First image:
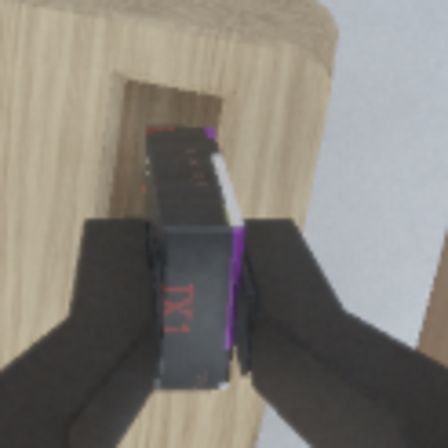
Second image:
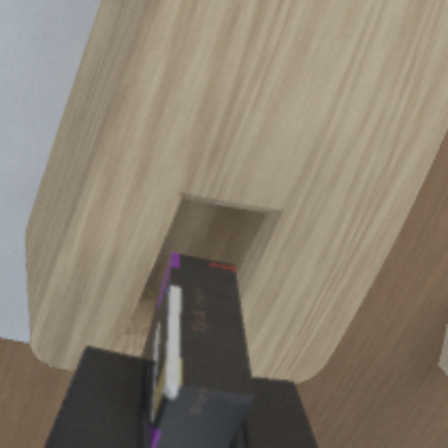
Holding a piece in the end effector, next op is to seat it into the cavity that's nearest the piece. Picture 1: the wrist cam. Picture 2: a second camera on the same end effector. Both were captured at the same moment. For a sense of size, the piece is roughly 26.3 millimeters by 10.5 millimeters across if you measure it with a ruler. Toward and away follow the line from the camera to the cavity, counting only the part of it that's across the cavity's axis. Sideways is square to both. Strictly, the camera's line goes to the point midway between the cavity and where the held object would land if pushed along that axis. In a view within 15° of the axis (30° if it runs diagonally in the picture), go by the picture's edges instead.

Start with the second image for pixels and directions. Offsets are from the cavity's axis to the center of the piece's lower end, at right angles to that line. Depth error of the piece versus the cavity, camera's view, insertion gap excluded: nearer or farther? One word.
nearer

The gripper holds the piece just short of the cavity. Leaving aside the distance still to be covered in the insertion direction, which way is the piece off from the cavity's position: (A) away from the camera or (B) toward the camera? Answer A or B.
B

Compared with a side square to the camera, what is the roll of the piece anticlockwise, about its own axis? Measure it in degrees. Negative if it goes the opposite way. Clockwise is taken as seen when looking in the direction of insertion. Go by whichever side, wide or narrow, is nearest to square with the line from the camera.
-14

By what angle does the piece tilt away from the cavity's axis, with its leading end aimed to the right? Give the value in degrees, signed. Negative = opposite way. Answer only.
11

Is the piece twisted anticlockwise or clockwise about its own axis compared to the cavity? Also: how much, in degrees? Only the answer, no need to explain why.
anticlockwise, 6 deg

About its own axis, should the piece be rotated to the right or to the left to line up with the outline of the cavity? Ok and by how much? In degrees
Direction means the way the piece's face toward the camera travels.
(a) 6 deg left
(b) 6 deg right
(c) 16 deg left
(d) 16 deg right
b

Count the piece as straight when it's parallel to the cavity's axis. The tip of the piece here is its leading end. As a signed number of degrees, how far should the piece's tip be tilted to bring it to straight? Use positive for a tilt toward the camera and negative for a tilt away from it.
+11°
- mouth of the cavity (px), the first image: x=159, y=181
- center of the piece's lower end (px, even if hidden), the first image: x=175, y=199
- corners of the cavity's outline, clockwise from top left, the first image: x=122, y=81, x=222, y=100, x=193, y=275, x=99, y=255
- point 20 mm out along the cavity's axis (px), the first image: x=133, y=227
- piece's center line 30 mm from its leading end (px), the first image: x=194, y=297
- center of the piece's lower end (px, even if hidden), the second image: x=183, y=318
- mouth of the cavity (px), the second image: x=196, y=283
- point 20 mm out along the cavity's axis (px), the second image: x=229, y=355
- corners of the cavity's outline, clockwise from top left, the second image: x=184, y=203, x=270, y=218, x=205, y=349, x=125, y=341
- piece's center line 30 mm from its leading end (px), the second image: x=182, y=439
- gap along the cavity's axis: 9.4 mm
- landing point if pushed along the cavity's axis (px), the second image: x=170, y=286
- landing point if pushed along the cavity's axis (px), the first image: x=186, y=179

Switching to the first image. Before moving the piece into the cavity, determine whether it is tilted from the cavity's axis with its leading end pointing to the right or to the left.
left

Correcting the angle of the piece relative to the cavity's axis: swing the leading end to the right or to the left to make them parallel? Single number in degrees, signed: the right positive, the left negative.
16

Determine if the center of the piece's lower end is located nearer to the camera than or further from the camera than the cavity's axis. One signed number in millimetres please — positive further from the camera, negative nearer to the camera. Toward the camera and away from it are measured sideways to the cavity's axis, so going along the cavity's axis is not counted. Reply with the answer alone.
-2.7
